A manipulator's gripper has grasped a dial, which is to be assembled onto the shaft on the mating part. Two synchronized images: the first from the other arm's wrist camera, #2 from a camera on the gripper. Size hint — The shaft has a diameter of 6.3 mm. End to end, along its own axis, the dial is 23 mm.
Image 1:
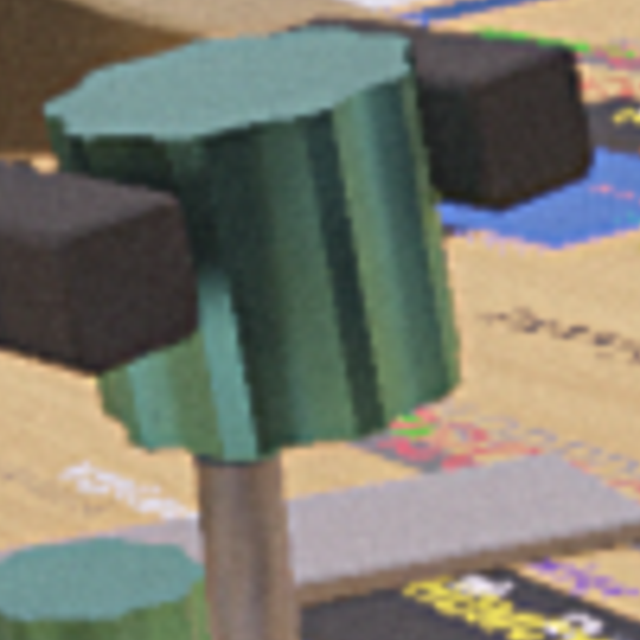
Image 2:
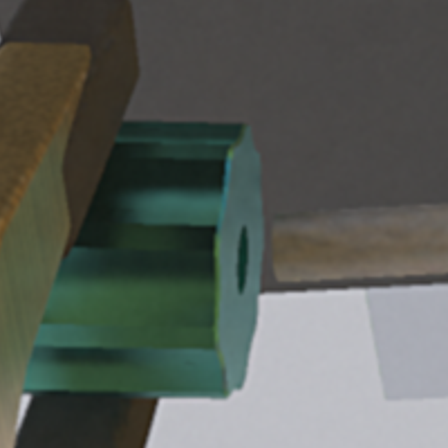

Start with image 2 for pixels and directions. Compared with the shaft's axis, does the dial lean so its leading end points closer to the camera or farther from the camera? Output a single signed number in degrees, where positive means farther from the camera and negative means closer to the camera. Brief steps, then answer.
Leading end at [242, 260]
10 mm back along its center line: [137, 257]
If it were straight, that would be at [139, 265]
The difference has a component of 1.9 px closer to the camera
At about 3.09 px/mm, that's 1.9 / 3.09 = 0.6 mm
Its back end leans asin(0.6 / 10) = 3° that way, so its leading end points farther from the camera
=> 3

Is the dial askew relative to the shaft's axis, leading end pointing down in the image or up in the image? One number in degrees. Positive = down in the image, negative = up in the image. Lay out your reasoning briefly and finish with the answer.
Leading end at [242, 260]
10 mm back along its center line: [137, 257]
If it were straight, that would be at [139, 265]
The difference has a component of 8.2 px up in the image
At about 10.63 px/mm, that's 8.2 / 10.63 = 0.8 mm
Its back end leans asin(0.8 / 10) = 5° that way, so its leading end points down in the image
=> 5

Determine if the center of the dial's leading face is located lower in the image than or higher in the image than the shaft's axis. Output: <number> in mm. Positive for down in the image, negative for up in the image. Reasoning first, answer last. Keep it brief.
Leading end at [242, 260], shaft at [278, 247]
Gap along the axis ≈ 4.2 mm
Pushed straight on, it lands at [286, 257]
Its miss has a component of 10.7 px down in the image
Scale that way ≈ 10.77 px/mm
Offset = 10.7 / 10.77 = 1.0 mm
=> 1.0

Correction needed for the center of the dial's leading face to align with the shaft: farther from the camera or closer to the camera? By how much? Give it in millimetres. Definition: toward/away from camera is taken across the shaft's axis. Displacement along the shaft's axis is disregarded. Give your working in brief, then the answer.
Image 2: leading end at [242, 260], shaft at [278, 247]
Image 1: leading end at [284, 392], shaft at [236, 453]
Let g be the gap along the axis, d the offset away from image 2's camera, and s the offset downward in image 2
s ≈ 1.0 mm
In image 2 it looks 3.4 mm out along the axis: 0.98 g - 0.2 d = 3.4
In image 1 it looks 3.7 mm across the axis (right is positive): 0.97 d + 0.25 s = 3.7
Solving: g = 4.2 mm, d = 3.6 mm
=> Closer, 3.6 mm

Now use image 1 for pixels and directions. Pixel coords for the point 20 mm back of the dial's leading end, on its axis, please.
[236, 124]

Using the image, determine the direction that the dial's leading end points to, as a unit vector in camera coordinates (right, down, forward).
[0.20, 0.96, 0.21]

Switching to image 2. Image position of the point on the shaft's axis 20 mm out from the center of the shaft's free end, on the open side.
[66, 259]

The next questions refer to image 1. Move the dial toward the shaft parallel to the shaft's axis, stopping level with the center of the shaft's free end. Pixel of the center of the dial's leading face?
[289, 449]

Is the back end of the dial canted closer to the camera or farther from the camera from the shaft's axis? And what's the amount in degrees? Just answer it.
Closer, 3°

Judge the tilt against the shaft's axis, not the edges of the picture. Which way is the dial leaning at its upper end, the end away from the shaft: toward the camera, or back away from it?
Toward the camera
